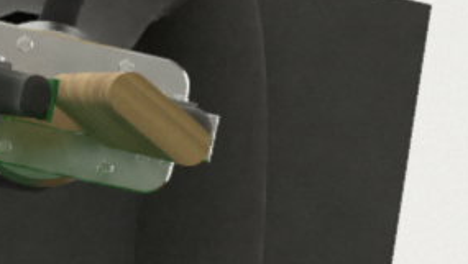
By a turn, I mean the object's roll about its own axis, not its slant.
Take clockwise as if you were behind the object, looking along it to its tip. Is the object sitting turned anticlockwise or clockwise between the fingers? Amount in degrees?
anticlockwise, 28°

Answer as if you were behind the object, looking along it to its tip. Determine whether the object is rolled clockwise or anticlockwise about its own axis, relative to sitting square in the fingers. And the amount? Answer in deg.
anticlockwise, 28°

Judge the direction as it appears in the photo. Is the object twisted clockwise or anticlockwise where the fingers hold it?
clockwise
